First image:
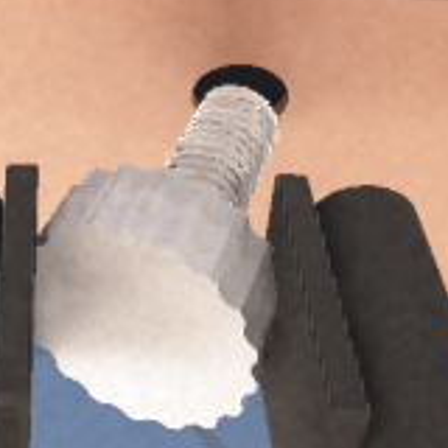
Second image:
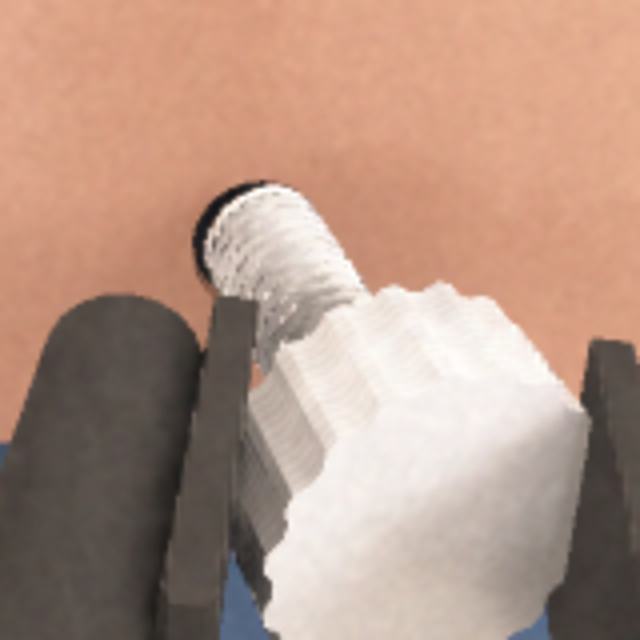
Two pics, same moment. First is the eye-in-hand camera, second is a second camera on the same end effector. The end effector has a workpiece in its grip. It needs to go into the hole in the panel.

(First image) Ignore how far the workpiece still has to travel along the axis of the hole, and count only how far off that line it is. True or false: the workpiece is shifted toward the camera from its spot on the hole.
False
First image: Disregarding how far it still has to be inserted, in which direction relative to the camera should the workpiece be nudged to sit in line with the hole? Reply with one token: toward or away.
toward
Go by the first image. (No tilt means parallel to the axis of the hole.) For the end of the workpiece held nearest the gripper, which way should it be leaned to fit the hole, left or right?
right
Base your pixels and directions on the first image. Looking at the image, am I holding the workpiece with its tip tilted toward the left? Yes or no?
No
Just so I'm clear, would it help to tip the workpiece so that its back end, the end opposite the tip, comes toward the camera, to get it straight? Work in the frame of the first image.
No
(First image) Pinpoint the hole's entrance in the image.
[239, 97]
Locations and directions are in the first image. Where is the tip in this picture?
[239, 118]
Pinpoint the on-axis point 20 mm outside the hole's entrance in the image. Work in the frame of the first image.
[250, 286]
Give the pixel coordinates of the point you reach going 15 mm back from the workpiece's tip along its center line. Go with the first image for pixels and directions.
[187, 222]
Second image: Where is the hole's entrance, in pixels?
[259, 247]
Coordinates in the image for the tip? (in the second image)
[260, 237]
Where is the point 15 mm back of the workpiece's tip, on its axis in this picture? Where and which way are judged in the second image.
[347, 382]
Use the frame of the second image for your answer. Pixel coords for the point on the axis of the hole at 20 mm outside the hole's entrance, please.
[261, 396]
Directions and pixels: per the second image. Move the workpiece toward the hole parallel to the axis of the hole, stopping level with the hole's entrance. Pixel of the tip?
[260, 228]
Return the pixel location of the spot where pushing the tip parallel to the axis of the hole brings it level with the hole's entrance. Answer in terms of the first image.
[239, 106]
